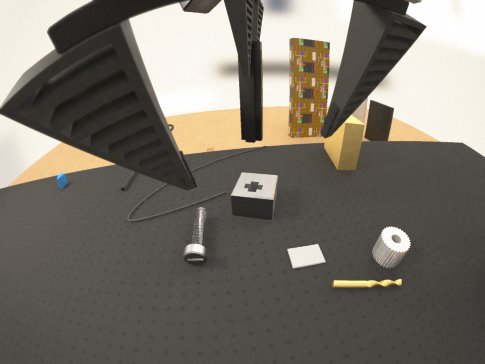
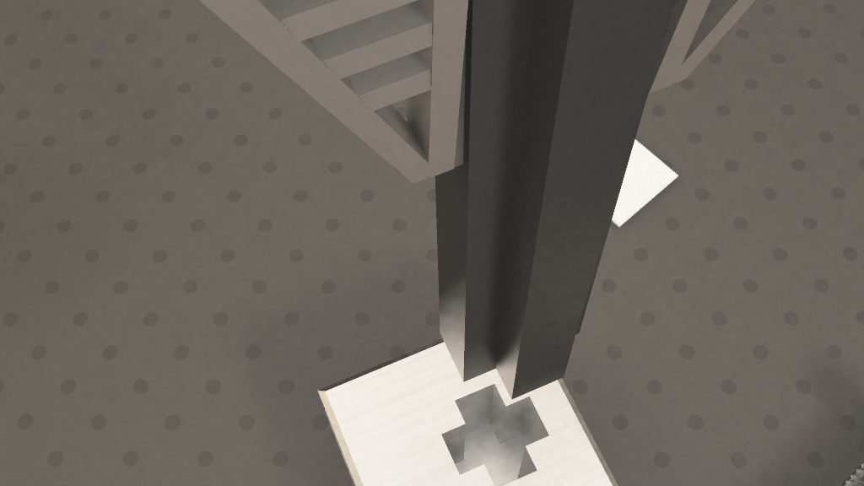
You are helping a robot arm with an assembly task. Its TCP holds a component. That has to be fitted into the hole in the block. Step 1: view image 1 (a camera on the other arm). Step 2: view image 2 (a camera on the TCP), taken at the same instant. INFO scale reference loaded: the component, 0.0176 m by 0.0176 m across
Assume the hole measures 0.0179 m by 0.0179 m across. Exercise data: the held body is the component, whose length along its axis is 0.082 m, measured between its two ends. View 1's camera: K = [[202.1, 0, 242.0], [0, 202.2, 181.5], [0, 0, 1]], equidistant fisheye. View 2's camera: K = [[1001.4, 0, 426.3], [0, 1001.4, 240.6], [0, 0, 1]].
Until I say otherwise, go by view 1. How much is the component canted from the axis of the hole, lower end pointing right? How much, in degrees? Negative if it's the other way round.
0
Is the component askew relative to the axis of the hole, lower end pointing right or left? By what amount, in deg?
0 degrees
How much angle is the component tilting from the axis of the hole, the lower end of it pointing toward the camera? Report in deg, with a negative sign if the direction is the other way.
0
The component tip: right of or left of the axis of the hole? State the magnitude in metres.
left, 0.0001 m
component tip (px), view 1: x=252, y=138
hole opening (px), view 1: x=253, y=186
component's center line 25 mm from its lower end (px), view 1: x=251, y=110
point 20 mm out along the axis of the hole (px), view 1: x=253, y=168
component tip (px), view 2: x=509, y=333
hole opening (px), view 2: x=495, y=434
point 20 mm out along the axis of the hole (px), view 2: x=500, y=400
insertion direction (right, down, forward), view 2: [0.02, 0.46, 0.89]
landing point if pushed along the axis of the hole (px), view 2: x=495, y=435
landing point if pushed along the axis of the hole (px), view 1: x=253, y=186
